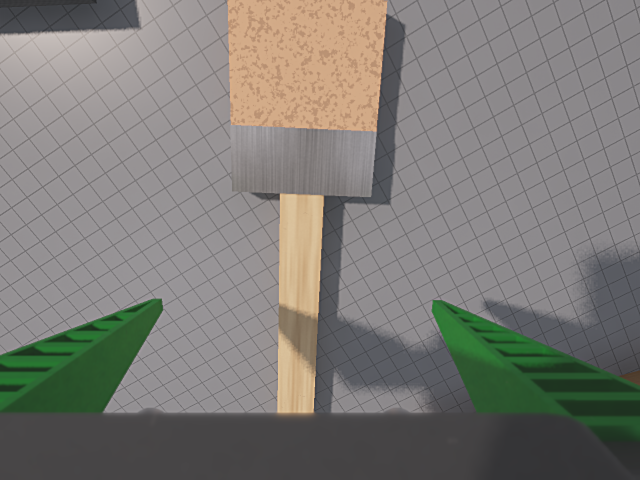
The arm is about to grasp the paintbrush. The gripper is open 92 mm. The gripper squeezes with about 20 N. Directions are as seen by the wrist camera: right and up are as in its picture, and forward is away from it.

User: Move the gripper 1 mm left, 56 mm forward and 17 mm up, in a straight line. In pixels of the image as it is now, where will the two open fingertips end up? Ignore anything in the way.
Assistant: [209, 249] and [396, 250]

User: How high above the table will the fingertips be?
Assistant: -9 mm

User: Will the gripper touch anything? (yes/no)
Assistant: yes

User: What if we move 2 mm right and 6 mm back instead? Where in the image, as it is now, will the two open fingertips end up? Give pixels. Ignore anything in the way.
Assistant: [160, 309] and [444, 310]

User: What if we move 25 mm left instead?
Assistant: [89, 304] and [359, 305]

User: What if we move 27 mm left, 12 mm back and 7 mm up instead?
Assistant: [58, 288] and [358, 290]

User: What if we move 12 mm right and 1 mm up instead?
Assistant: [198, 302] and [467, 303]
